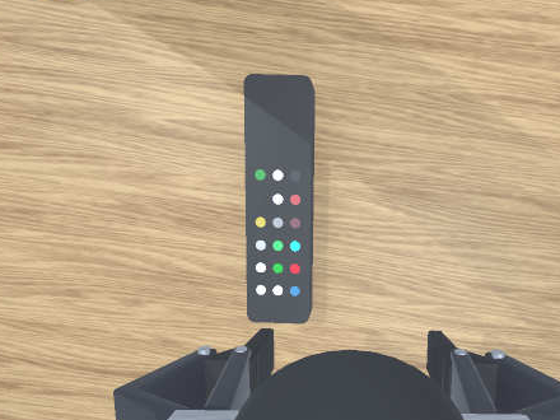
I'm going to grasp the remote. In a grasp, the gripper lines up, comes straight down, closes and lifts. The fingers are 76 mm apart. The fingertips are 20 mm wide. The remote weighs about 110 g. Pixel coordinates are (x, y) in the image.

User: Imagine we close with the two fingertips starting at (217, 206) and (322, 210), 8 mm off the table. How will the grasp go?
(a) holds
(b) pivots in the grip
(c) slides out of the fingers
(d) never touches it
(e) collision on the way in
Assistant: a
